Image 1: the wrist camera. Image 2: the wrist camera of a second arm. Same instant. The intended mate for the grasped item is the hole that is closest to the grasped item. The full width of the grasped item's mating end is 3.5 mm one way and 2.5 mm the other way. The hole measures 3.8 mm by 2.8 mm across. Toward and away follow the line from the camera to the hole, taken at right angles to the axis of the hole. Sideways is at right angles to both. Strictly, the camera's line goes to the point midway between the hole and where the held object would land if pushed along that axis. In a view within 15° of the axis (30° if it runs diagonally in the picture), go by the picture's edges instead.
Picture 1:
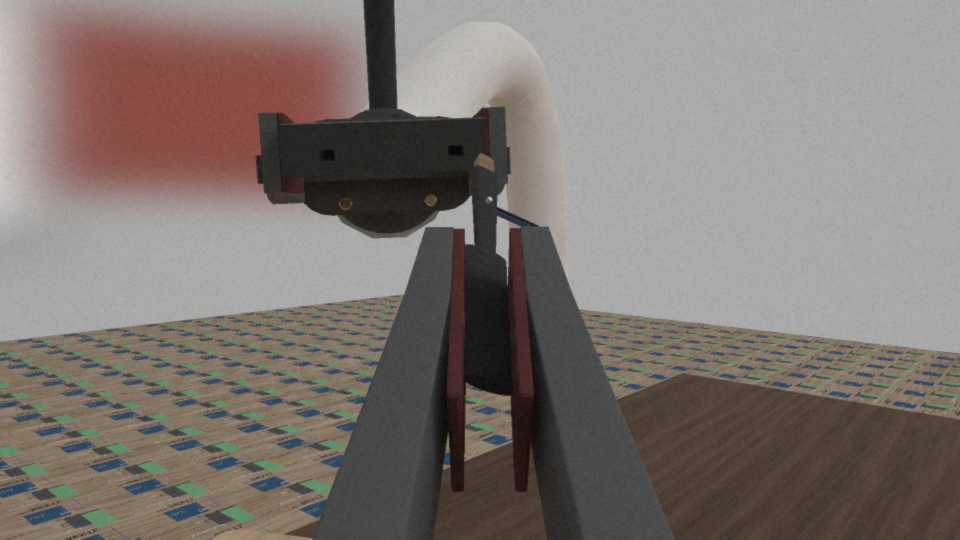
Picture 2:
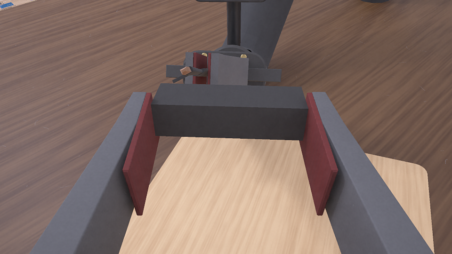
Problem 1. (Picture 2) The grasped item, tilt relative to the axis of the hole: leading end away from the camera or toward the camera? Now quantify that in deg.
toward, 22.4°

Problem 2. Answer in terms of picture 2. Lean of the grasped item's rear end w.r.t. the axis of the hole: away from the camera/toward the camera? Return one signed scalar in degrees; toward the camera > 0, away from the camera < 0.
-22.4

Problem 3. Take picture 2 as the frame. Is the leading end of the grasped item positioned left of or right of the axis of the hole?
left

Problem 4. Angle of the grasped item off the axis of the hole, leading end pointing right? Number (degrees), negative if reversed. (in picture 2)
-13.8

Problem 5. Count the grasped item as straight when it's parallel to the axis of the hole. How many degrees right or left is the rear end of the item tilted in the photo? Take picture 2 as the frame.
13.8° right.

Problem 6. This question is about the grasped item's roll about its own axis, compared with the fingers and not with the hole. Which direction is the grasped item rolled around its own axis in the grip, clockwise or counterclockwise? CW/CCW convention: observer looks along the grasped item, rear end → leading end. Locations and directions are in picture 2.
clockwise

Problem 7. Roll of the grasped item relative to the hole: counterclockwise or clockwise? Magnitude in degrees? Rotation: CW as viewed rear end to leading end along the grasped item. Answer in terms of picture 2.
clockwise, 28.8°

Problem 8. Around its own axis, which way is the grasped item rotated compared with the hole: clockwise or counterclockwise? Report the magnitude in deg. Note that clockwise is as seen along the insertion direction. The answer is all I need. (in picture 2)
clockwise, 28.8°
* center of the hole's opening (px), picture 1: [455, 151]
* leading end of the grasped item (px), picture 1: [484, 156]
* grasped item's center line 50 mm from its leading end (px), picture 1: [486, 311]
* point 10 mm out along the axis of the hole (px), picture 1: [458, 153]
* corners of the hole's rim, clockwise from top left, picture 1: [448, 145], [463, 145], [463, 156], [448, 156]
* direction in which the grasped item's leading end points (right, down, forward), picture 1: [0.00, -0.63, 0.78]
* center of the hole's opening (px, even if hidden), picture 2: [183, 102]
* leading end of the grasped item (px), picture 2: [183, 70]
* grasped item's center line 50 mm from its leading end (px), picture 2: [204, 72]
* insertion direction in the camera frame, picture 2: [-0.05, 0.56, -0.83]
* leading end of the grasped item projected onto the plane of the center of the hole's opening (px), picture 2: [172, 100]
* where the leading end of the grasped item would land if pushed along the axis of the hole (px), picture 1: [473, 148]

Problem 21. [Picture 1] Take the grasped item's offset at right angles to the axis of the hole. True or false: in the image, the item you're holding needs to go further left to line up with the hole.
True

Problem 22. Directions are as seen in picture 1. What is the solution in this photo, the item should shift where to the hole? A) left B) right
A

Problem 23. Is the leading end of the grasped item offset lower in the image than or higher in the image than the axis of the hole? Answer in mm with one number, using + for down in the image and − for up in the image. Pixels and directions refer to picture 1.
-0.5
